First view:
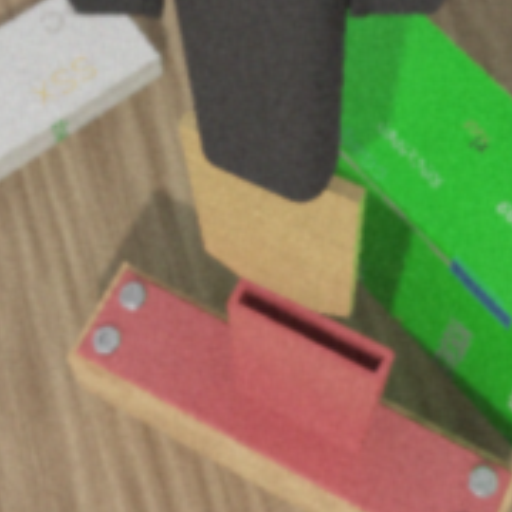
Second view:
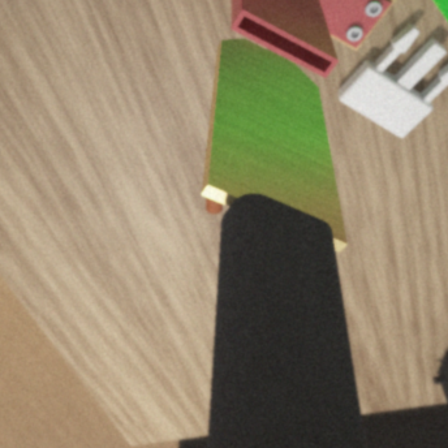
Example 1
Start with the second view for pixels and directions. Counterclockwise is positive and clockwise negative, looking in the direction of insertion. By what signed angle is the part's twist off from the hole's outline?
+2°

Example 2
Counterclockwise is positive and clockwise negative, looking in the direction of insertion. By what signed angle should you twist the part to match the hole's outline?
-2°

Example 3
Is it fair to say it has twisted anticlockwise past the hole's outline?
Yes

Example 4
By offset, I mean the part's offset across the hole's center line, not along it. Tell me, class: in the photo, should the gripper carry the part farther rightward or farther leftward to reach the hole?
It should carry it farther rightward.

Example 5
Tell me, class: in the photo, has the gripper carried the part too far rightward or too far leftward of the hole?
It has carried it too far leftward.

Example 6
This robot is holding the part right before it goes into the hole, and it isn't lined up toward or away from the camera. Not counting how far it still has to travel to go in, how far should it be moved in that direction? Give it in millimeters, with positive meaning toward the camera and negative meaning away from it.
-4.5 mm
